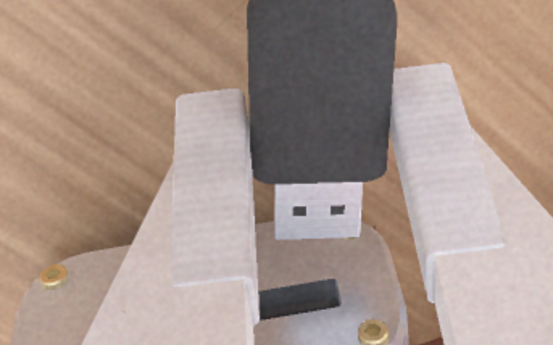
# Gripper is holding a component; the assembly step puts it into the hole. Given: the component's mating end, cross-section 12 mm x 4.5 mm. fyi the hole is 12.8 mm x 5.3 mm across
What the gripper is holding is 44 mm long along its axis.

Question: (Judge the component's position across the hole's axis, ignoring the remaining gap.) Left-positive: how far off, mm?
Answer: -4.4 mm
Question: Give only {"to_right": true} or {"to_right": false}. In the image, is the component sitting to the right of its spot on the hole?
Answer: {"to_right": true}
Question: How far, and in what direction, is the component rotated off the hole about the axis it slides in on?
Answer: 4.5 degrees clockwise
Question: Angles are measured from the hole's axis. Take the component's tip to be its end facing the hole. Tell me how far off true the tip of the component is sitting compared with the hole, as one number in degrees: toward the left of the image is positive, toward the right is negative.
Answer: 5.9°
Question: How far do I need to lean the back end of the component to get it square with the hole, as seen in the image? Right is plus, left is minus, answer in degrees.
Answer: -5.9°
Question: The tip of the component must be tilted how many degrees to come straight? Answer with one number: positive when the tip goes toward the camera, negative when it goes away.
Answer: +3.7°
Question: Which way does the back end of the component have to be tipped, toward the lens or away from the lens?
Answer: Away from the lens
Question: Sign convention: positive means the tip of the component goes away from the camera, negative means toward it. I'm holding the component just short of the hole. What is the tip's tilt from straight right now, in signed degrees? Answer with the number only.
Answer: 3.7
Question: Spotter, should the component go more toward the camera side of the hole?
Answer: Yes
